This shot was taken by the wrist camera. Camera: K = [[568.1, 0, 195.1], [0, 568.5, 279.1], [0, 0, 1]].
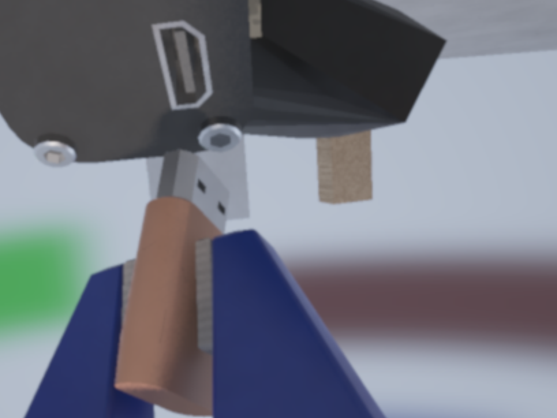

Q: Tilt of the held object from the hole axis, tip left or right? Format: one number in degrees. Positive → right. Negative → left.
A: 9
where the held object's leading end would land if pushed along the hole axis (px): x=200, y=123

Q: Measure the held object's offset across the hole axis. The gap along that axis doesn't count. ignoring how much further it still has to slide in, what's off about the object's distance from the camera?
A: it's too far

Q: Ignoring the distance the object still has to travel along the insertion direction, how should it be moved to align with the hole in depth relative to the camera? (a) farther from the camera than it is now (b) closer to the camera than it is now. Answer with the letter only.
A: b
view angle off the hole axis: 46 degrees
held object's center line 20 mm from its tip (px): x=183, y=299
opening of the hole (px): x=185, y=68
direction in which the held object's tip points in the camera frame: [0.13, -0.91, 0.40]
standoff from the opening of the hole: 9.8 mm

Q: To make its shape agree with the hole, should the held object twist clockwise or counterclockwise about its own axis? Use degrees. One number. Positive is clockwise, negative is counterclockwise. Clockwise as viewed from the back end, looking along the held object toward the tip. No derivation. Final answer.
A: 23

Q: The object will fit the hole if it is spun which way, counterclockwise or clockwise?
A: clockwise
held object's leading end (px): x=202, y=176

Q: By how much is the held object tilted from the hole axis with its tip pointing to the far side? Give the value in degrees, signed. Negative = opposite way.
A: 0
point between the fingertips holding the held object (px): x=178, y=258
